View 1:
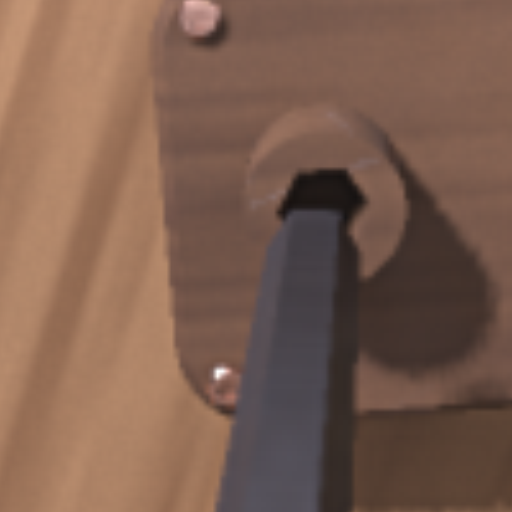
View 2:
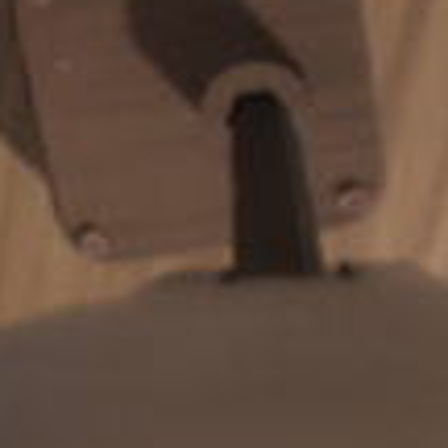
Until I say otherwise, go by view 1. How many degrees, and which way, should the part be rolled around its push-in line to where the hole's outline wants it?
7° counterclockwise.
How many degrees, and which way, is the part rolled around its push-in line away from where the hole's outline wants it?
7° clockwise.
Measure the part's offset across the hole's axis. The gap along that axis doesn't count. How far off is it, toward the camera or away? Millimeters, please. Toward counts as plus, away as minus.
-1.0 mm
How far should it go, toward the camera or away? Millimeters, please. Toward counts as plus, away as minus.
+1.0 mm
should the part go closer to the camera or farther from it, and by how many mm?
closer to the camera, 1.0 mm
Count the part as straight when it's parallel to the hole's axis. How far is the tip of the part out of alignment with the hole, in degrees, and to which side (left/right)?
2 degrees, right
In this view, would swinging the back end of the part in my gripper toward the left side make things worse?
Yes
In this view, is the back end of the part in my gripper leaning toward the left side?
Yes
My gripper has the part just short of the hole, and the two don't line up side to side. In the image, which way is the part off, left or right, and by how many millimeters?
Left, 1.0 mm
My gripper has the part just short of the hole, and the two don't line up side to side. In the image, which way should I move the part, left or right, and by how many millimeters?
Right, 1.0 mm
